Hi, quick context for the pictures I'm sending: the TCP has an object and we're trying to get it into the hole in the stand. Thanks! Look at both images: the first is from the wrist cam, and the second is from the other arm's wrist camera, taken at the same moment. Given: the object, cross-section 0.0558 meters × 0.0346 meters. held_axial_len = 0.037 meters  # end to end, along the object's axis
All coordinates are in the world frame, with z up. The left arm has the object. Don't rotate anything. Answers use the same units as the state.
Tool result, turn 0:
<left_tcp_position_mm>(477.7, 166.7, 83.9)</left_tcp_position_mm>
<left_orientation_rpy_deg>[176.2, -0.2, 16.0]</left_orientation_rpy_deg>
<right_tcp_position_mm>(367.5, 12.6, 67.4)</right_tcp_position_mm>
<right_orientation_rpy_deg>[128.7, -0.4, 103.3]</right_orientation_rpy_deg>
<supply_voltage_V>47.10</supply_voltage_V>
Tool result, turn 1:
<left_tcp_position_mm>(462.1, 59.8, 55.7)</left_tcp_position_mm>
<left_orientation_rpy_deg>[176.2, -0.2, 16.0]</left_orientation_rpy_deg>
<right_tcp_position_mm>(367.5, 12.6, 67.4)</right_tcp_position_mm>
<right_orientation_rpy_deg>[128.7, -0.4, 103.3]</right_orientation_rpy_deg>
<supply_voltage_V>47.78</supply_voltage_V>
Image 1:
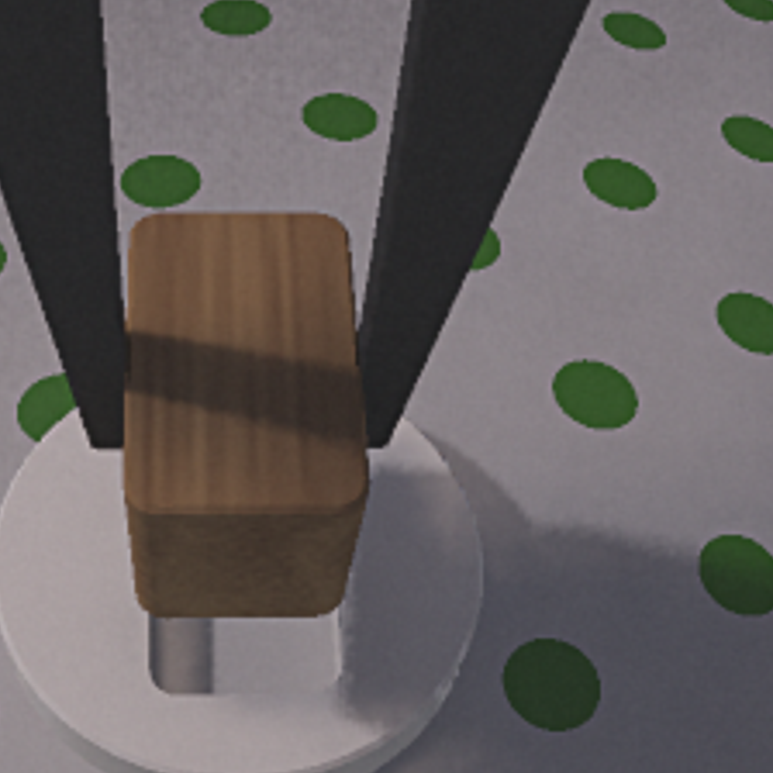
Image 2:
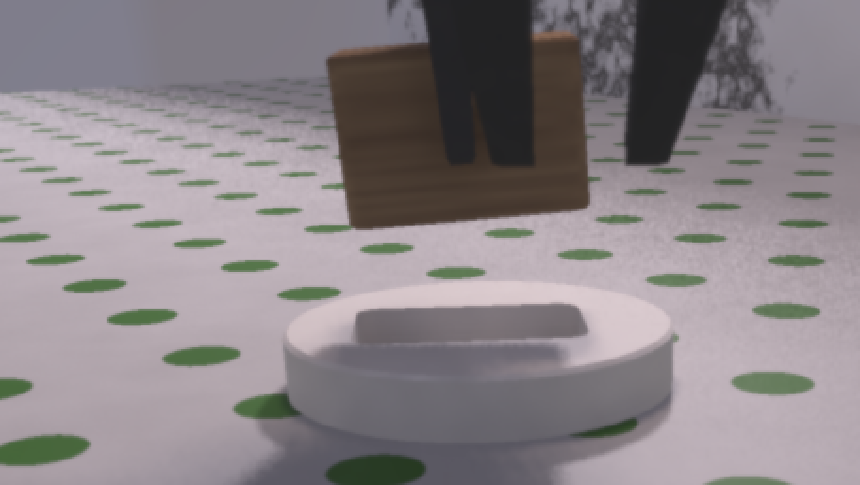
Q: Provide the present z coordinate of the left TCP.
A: 55.7 mm
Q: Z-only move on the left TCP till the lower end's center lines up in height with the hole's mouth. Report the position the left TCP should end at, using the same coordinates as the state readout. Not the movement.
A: (462.1, 59.8, 28.3)
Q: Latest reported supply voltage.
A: 47.78 V
